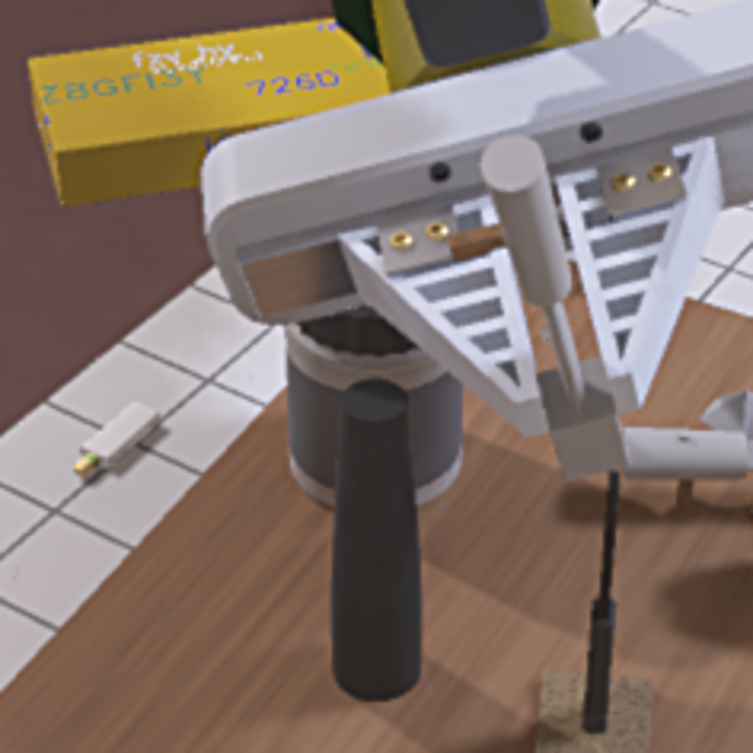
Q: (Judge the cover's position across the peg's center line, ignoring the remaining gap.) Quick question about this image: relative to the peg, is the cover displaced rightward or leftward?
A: It's displaced leftward.
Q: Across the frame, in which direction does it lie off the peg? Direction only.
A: left
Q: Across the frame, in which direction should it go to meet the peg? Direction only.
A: right
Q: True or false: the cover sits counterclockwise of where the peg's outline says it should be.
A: True.
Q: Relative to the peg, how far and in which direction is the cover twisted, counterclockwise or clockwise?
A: It's twisted 13.0° counterclockwise.
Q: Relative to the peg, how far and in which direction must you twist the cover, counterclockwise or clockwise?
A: Twist it 13.0° clockwise.
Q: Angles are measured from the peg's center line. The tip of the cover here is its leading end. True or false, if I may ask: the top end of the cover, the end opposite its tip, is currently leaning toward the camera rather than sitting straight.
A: True
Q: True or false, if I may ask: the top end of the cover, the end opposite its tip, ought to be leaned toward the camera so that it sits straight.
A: False
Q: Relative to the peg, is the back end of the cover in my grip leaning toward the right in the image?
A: No
